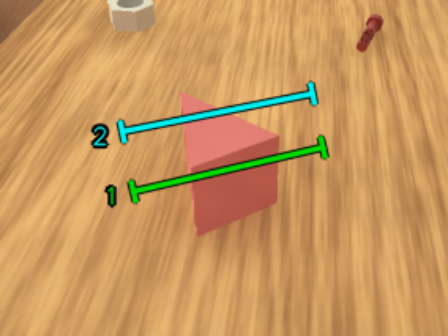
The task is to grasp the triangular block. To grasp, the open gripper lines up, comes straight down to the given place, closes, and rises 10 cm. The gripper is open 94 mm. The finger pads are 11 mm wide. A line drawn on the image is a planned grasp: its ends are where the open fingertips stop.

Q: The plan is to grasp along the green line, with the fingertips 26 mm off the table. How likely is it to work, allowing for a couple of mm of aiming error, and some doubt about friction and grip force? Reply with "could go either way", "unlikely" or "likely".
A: likely
